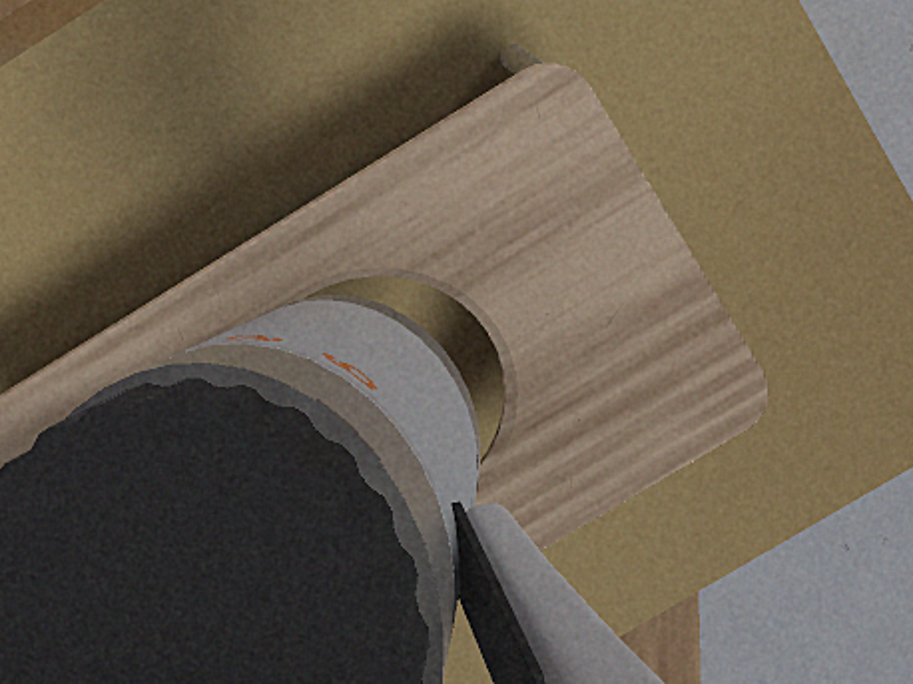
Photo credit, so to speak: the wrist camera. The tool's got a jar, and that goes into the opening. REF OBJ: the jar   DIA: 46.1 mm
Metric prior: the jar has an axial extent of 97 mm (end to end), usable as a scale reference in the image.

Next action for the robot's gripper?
Swing the jar's tail end 12° right and 25° farther from the camera, pivoting on its leading end. Move the jar 7.0 mm right and 2.6 mm farther from the camera. Then push it straight in.
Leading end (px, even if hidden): [344, 433]
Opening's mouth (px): [376, 402]
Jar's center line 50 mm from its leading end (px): [279, 515]
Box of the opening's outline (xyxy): [245, 278, 505, 522]
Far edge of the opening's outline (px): [409, 517]
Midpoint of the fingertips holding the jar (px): [232, 565]
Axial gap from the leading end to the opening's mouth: 10.0 mm
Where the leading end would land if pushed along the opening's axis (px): [335, 400]
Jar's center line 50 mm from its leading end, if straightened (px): [406, 670]
